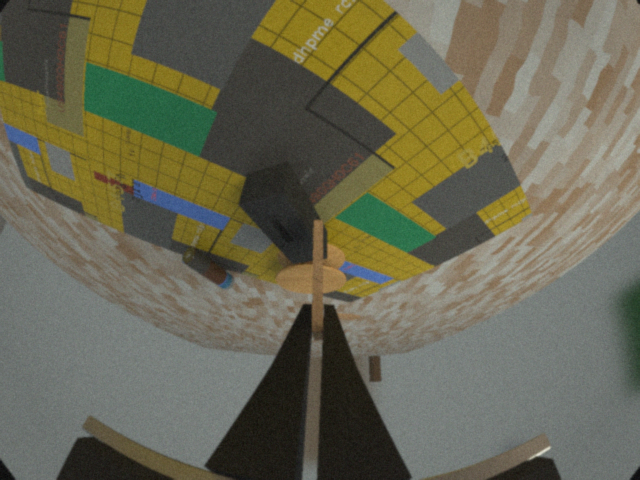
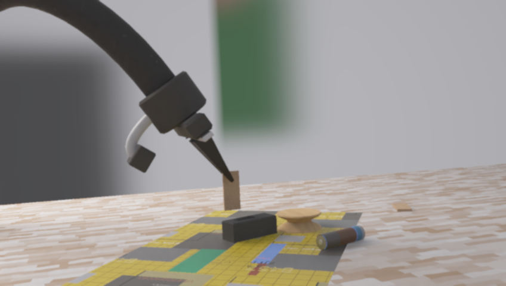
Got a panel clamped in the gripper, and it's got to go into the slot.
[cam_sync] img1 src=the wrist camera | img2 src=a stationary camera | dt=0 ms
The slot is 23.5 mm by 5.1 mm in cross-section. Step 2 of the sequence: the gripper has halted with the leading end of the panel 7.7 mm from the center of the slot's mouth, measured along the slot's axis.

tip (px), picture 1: (318, 233)
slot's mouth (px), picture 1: (282, 232)
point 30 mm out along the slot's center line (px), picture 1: (277, 280)
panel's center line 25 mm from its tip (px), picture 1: (318, 277)
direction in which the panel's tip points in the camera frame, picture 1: [0.00, -0.83, 0.55]
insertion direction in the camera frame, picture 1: [0.00, -0.83, 0.55]
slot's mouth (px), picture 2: (244, 217)
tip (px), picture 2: (232, 209)
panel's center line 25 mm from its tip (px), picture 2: (231, 191)
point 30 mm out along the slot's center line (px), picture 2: (243, 194)
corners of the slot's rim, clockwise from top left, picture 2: (235, 218), (250, 215), (252, 216), (238, 219)
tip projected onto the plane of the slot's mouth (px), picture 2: (232, 215)
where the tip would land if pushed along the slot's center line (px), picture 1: (318, 221)

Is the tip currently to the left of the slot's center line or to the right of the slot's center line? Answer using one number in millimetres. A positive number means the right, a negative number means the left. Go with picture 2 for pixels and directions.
-15.5

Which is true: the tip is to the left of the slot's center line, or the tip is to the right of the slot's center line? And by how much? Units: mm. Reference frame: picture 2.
15.5 mm left

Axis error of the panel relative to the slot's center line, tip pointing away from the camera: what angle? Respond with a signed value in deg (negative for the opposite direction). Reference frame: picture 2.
0

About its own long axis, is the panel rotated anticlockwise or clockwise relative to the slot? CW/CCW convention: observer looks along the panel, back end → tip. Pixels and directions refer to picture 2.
clockwise

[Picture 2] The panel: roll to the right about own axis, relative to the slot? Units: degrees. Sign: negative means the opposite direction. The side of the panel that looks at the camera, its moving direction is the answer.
-18

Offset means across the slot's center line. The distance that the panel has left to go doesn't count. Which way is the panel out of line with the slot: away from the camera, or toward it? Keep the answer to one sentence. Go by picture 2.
It is out of line away from the camera.

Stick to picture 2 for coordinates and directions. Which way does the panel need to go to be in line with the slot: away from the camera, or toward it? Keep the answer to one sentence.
It needs to go toward the camera.

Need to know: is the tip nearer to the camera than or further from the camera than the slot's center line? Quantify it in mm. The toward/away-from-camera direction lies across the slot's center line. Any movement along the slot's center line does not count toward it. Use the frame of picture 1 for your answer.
12.5 mm nearer

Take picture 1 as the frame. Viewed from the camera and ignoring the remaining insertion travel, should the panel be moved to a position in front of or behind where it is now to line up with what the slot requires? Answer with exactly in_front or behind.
behind
